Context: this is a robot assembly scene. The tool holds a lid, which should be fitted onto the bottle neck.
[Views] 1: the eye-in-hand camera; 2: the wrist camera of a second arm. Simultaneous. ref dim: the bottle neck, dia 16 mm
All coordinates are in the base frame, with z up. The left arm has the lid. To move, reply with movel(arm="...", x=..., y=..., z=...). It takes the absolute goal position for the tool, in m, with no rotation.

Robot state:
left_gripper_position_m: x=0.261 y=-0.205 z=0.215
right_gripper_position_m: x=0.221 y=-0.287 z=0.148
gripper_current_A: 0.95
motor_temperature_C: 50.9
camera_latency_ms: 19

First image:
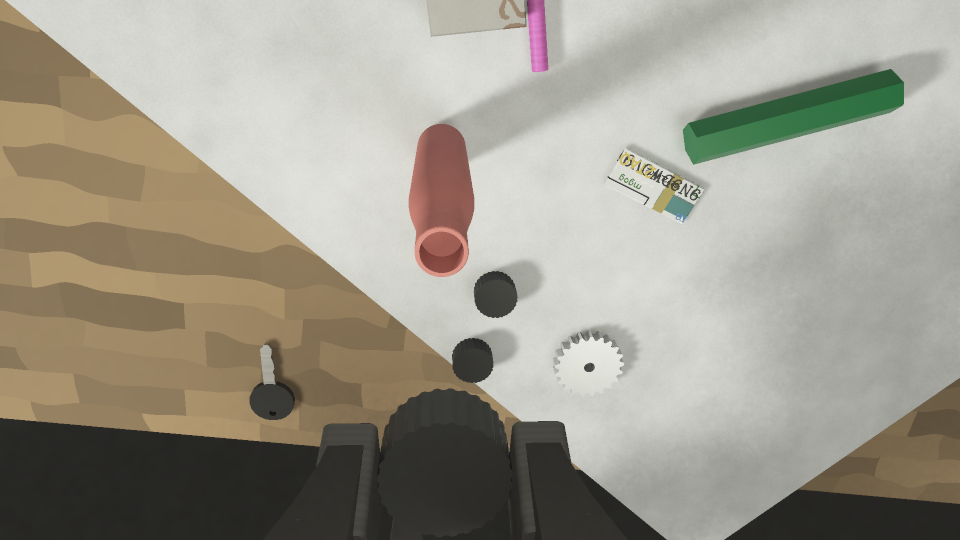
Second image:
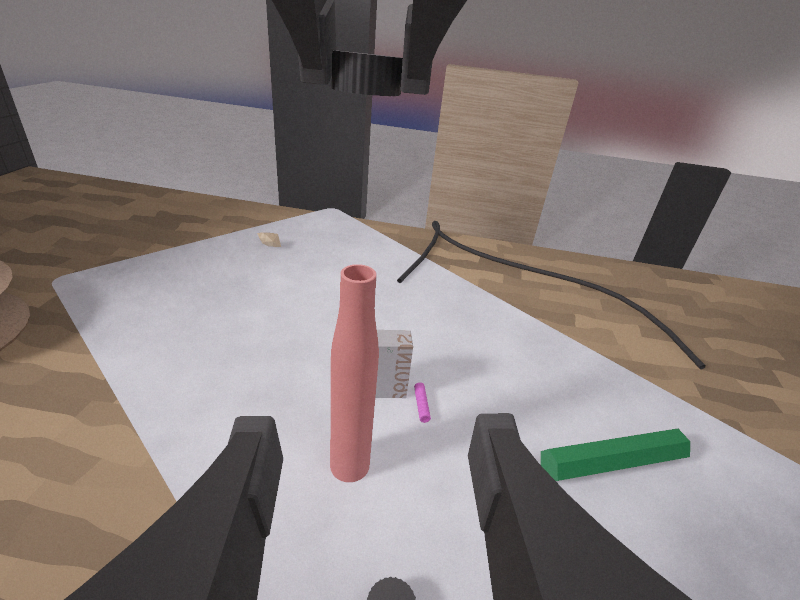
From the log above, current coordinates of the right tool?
x=0.221 y=-0.287 z=0.148
